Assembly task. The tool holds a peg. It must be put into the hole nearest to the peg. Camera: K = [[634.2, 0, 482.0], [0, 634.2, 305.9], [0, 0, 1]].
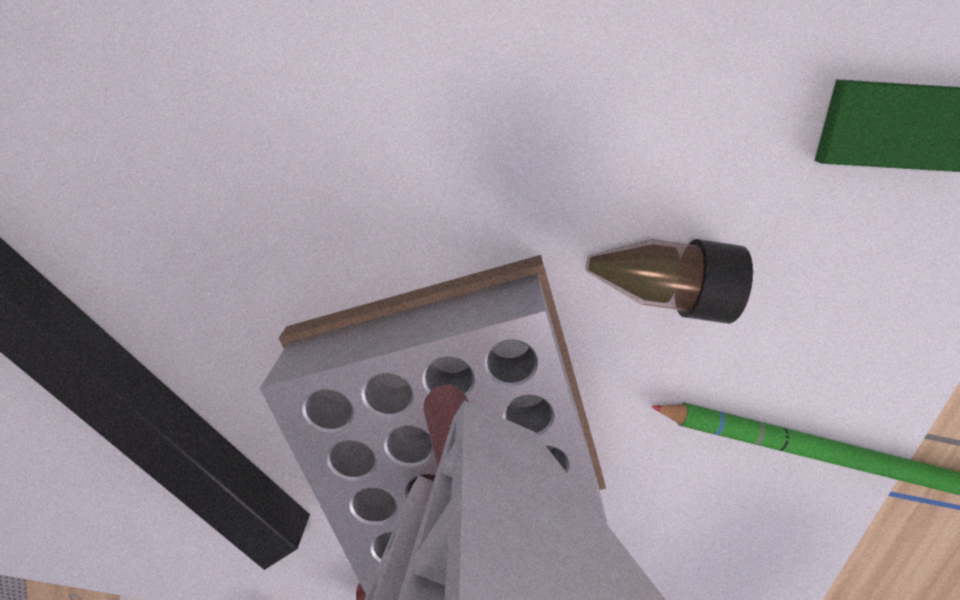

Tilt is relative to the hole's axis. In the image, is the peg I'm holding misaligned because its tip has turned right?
No

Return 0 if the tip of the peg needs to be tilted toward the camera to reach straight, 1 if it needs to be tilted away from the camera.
0

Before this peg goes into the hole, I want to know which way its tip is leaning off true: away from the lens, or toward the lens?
Away from the lens

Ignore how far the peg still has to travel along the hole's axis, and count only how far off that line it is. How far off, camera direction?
3.2 mm too close to the camera.

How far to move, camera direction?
3.2 mm away from the camera.
